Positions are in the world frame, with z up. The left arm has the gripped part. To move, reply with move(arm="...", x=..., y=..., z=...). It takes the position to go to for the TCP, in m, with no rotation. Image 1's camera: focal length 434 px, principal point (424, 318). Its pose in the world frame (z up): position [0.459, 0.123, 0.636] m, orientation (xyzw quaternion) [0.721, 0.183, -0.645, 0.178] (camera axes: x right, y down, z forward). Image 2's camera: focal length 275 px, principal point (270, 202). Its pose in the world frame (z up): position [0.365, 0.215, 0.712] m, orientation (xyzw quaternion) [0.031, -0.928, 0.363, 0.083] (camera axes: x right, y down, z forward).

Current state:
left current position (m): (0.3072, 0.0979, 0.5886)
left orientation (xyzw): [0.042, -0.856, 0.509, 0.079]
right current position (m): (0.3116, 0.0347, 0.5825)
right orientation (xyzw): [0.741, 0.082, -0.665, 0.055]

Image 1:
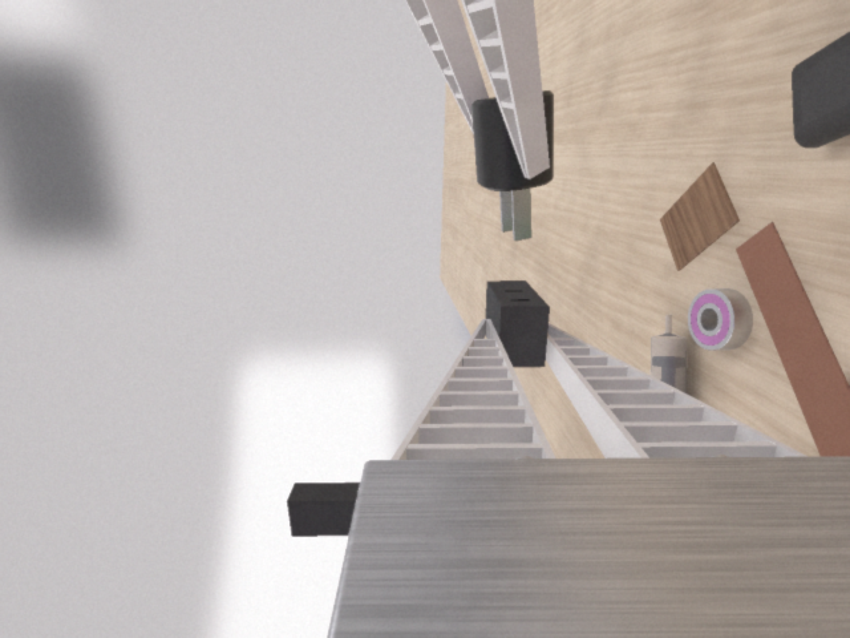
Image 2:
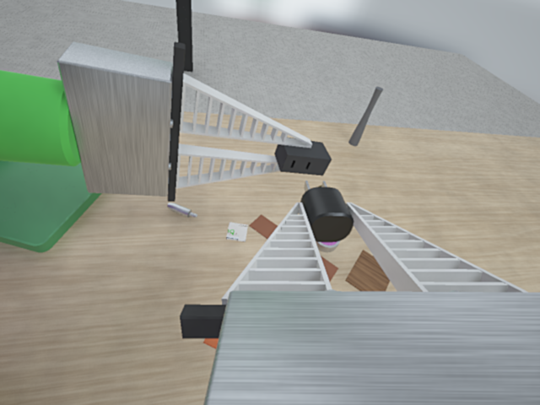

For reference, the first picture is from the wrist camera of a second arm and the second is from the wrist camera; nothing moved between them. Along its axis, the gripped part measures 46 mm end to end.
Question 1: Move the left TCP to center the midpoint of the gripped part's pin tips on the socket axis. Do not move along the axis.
move(arm="left", x=0.3111, y=0.0987, z=0.5883)

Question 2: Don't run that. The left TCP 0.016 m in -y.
move(arm="left", x=0.3072, y=0.0819, z=0.5886)
